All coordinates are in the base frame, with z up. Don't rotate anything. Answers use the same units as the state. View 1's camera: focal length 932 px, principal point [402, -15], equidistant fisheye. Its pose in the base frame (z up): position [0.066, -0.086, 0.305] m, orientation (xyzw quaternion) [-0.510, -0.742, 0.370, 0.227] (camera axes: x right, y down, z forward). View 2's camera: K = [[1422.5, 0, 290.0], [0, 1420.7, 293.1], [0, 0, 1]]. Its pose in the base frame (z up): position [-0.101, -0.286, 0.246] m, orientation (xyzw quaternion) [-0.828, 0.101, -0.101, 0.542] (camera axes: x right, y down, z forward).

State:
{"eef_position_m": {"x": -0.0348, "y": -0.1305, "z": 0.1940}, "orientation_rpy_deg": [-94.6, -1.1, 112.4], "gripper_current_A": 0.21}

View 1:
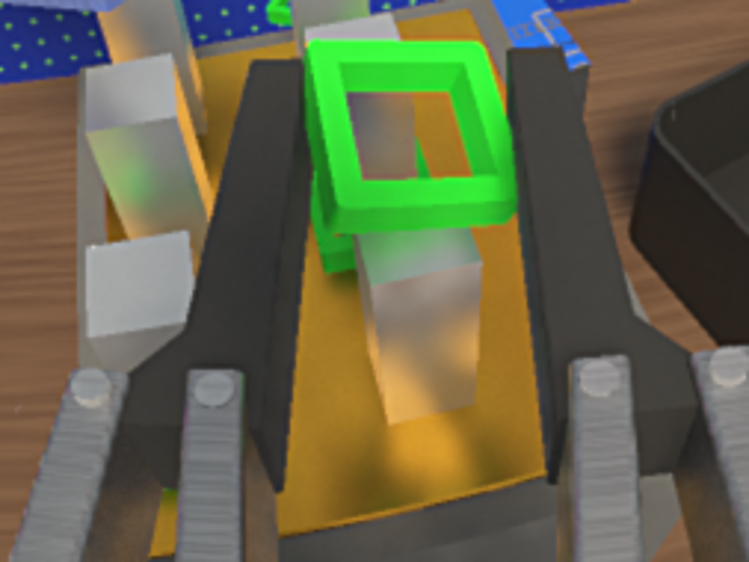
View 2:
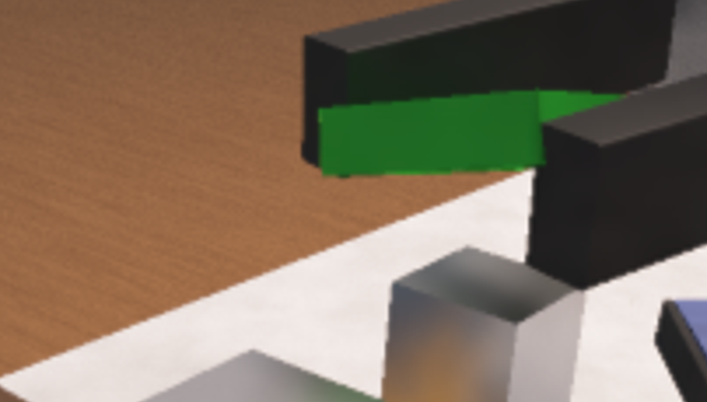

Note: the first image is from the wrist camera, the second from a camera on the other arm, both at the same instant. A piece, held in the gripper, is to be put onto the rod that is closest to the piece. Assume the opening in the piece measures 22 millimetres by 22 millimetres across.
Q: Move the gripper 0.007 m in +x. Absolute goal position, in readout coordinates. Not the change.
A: {"x": -0.0278, "y": -0.1305, "z": 0.1940}
